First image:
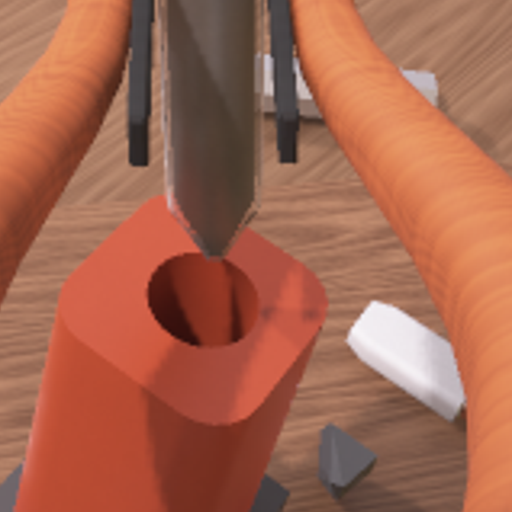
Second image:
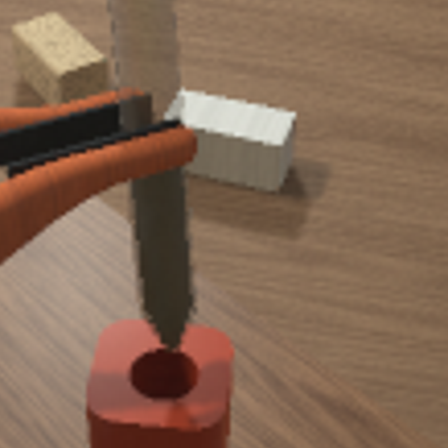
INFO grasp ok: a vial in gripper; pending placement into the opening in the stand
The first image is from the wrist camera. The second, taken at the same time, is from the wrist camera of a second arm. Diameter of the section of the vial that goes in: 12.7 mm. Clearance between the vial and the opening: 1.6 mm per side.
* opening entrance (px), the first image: [203, 298]
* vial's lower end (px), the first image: [215, 252]
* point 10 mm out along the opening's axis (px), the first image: [217, 253]
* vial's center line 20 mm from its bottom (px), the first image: [213, 150]
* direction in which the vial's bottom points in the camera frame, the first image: [0.01, 0.82, 0.57]
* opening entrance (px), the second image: [164, 374]
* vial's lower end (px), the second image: [172, 349]
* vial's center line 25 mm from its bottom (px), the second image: [163, 253]
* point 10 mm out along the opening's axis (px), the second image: [163, 344]
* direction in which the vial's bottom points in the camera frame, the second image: [0.06, 0.90, 0.43]
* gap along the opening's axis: 7.6 mm
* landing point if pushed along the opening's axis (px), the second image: [172, 371]
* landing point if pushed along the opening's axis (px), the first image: [204, 287]

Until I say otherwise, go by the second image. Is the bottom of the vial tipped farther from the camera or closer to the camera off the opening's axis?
closer

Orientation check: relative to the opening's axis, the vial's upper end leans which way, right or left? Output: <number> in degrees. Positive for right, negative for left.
-4

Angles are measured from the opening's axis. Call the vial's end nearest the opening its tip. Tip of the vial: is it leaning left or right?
Right.

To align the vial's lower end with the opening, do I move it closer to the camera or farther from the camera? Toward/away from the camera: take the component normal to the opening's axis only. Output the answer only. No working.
closer

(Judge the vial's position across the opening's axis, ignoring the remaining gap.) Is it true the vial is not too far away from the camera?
No

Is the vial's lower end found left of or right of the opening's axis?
right

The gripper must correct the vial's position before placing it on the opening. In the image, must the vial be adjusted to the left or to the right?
To the left

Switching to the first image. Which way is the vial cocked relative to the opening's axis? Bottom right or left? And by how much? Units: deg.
12 deg right
